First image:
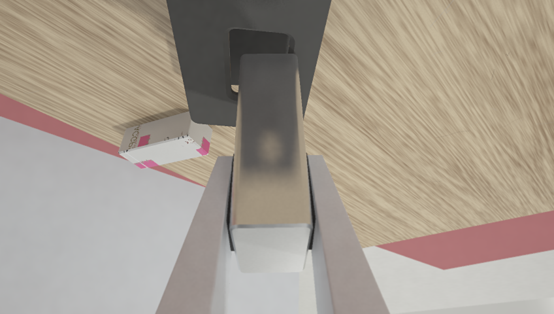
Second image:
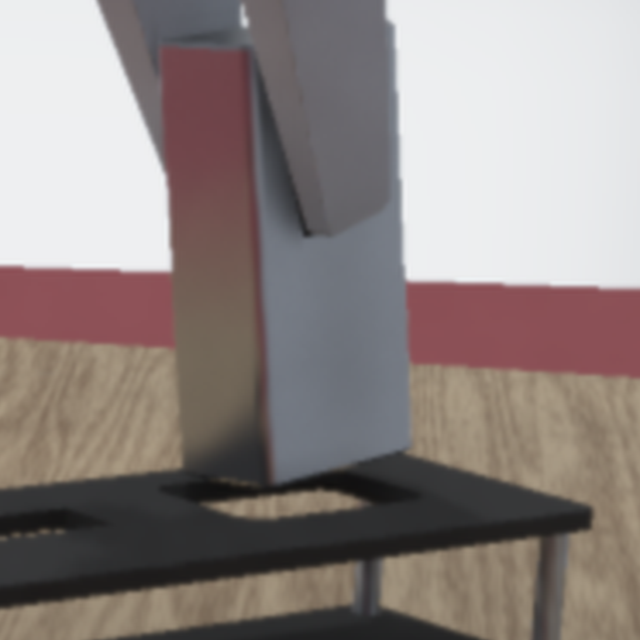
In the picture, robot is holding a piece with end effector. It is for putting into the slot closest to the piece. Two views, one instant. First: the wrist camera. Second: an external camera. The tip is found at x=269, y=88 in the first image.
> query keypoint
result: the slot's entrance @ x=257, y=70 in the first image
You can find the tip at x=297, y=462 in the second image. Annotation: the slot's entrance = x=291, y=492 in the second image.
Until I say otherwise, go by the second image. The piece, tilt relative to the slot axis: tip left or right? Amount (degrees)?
Right, 7°
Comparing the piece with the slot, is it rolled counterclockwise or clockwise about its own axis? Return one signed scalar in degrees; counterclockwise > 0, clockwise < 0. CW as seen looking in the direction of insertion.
4
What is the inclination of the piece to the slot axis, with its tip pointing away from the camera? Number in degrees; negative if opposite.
1
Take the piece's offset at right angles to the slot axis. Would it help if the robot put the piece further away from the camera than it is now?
No
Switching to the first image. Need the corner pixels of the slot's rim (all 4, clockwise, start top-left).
x=227, y=31, x=290, y=37, x=281, y=102, x=230, y=97
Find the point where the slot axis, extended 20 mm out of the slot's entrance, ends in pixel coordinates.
x=253, y=108
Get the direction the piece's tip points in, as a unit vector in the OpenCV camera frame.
[-0.02, -0.80, 0.60]
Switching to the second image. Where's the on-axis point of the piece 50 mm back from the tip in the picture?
x=283, y=168
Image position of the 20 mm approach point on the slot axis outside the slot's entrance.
x=299, y=375
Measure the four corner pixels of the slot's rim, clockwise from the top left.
x=162, y=488, x=328, y=469, x=420, y=496, x=252, y=516
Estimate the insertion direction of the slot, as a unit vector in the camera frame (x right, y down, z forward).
[-0.05, 0.96, 0.27]
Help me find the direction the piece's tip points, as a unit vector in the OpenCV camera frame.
[0.07, 0.96, 0.28]
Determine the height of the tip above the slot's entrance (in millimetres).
4 mm
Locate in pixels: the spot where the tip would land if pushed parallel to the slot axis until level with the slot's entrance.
x=296, y=482
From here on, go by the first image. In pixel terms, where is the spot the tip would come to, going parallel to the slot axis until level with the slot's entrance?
x=269, y=81
